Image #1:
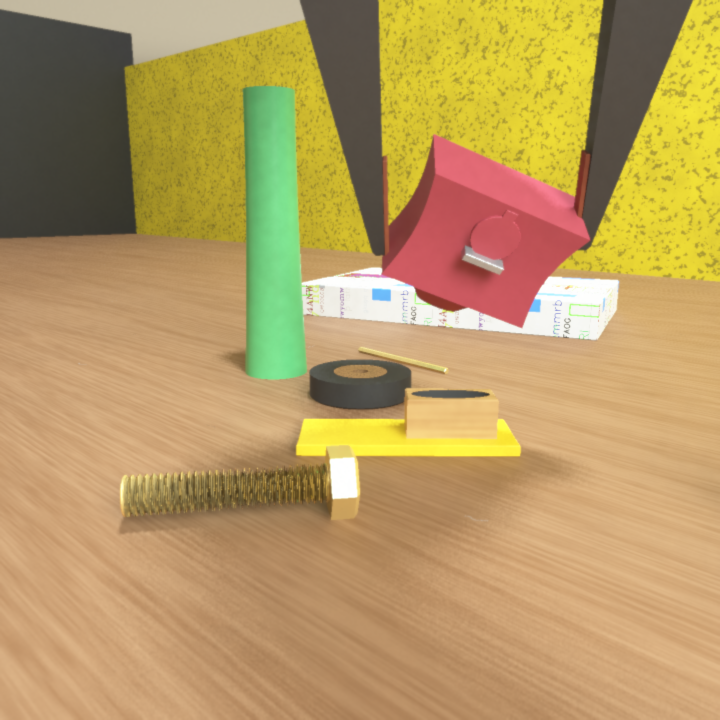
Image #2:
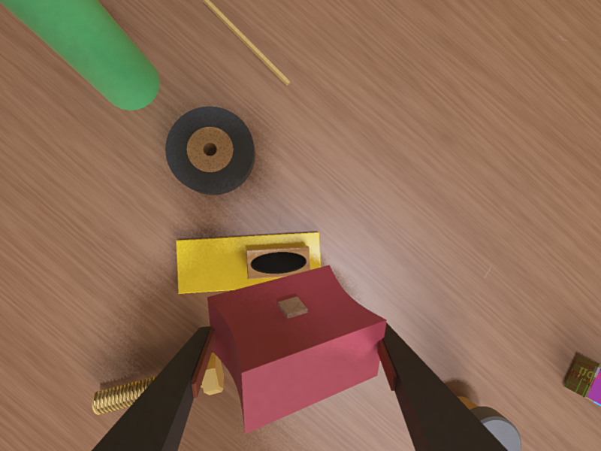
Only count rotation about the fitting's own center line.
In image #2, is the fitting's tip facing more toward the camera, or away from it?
away

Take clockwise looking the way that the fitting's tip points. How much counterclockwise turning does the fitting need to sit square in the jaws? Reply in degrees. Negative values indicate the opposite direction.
2
